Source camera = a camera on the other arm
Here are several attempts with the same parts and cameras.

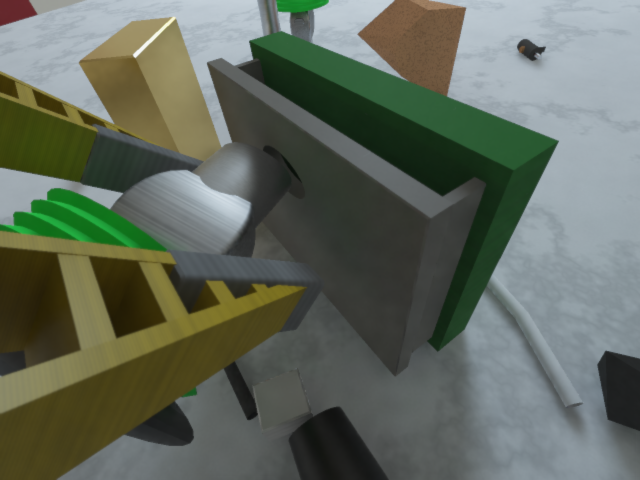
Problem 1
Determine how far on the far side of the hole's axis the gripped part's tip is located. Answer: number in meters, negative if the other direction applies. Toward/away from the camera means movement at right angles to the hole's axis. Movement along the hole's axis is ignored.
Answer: 0.0028

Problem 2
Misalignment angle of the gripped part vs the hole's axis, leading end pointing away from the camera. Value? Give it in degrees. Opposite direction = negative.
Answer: 23

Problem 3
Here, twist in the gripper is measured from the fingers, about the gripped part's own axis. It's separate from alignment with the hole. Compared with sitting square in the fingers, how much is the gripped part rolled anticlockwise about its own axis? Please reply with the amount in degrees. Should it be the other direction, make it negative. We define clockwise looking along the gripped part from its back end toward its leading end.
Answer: -14

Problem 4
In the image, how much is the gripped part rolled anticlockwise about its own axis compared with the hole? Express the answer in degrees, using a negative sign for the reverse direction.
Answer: -14
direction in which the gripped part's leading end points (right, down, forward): [0.46, -0.68, 0.57]

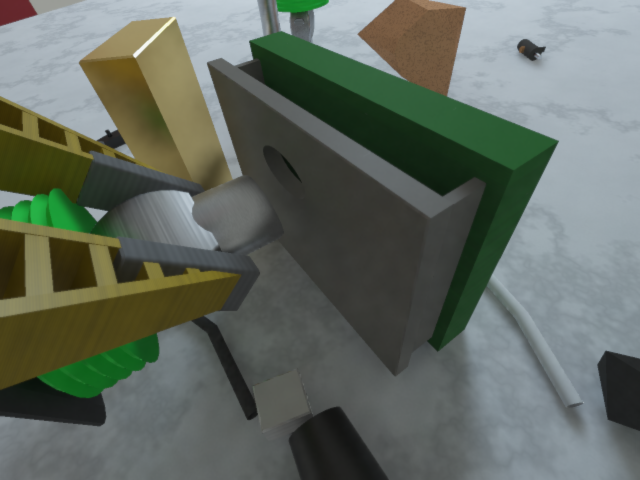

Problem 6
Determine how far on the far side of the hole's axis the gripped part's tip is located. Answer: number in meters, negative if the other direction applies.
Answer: 0.0017

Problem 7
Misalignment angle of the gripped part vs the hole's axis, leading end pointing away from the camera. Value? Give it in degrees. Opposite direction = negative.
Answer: -1

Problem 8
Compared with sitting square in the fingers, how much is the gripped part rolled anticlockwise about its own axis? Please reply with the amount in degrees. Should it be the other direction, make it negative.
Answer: -12

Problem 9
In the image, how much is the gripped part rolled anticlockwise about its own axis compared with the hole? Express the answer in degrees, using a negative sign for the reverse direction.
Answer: -12
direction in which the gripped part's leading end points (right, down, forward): [0.83, -0.45, 0.33]

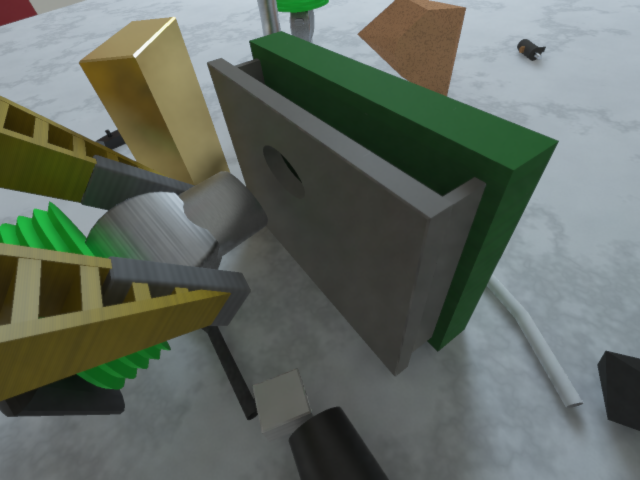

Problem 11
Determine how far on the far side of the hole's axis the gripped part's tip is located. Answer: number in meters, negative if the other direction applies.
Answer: 0.0157

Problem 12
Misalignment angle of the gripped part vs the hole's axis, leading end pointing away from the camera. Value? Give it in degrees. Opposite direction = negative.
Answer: 8

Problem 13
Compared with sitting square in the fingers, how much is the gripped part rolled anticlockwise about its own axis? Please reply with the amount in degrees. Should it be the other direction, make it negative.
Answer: -21

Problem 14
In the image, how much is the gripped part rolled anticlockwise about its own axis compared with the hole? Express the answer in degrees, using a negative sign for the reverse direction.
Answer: -21
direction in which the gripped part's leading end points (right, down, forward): [0.71, -0.56, 0.44]
